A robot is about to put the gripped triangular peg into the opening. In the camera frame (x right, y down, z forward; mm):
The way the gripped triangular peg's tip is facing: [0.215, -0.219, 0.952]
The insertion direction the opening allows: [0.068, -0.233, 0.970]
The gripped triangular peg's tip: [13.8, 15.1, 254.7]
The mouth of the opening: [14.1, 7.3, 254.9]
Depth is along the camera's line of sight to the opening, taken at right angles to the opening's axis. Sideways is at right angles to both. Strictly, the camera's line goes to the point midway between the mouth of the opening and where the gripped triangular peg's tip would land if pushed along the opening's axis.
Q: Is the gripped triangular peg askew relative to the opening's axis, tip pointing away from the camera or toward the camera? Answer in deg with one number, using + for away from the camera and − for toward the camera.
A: 0

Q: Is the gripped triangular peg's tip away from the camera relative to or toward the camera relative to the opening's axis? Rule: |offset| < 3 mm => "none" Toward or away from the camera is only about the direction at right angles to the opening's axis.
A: away

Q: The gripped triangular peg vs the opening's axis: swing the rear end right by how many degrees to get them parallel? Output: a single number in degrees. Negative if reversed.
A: 9
